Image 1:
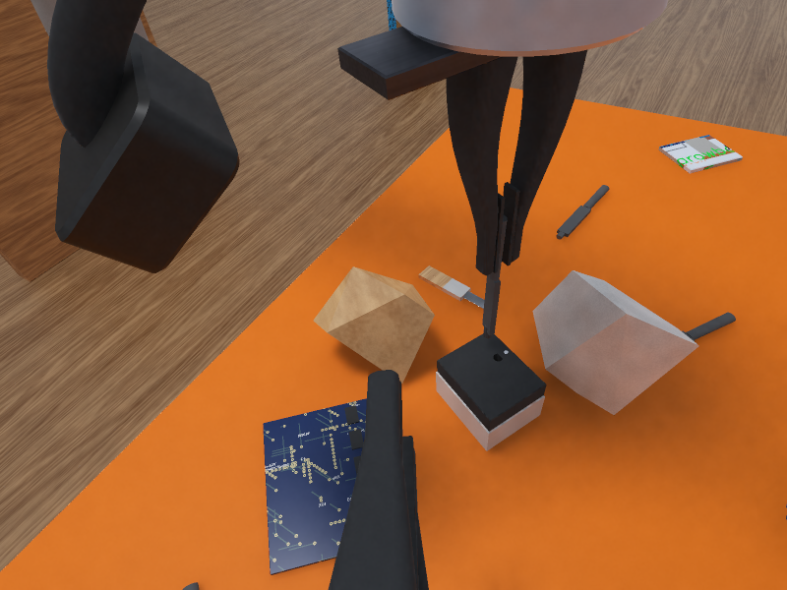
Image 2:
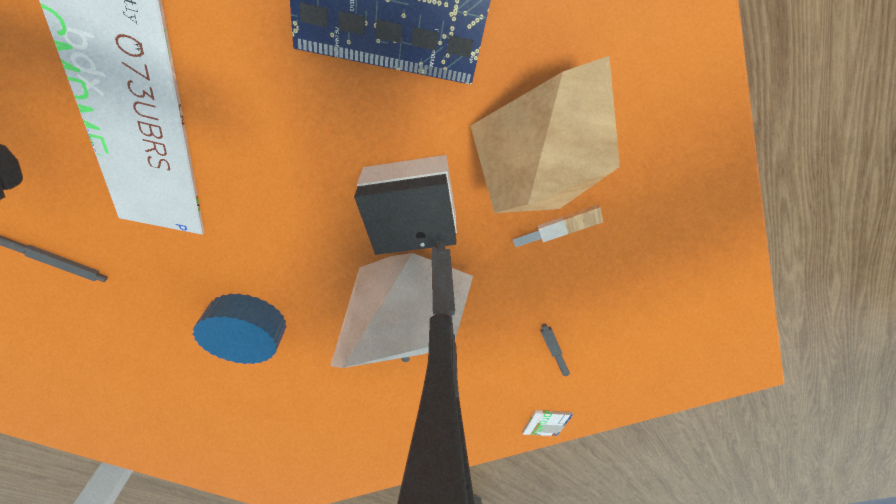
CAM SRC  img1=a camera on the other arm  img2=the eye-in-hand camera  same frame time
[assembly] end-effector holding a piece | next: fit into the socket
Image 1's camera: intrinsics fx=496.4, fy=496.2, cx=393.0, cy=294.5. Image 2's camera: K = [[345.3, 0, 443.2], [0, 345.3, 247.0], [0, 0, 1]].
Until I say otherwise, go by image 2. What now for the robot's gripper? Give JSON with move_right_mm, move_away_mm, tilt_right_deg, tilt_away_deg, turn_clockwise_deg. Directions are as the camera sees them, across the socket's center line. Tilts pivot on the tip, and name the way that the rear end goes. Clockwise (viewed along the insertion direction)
{"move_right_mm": -9.3, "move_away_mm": 1.3, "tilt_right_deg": -2, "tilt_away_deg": -2, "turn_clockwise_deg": -16}
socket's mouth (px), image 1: [498, 357]
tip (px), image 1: [487, 335]
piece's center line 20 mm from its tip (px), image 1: [490, 307]
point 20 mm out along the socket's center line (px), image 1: [501, 331]
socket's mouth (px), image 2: [420, 235]
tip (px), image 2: [440, 244]
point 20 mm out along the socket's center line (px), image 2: [418, 264]
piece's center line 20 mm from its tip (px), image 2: [442, 275]
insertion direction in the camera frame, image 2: [-0.01, -0.63, 0.78]
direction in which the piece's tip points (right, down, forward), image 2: [-0.04, -0.66, 0.75]
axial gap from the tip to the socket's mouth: 7 mm
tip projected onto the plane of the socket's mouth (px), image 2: [440, 234]
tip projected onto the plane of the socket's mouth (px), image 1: [486, 344]

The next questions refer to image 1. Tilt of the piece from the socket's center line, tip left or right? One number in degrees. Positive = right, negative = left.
-0.5
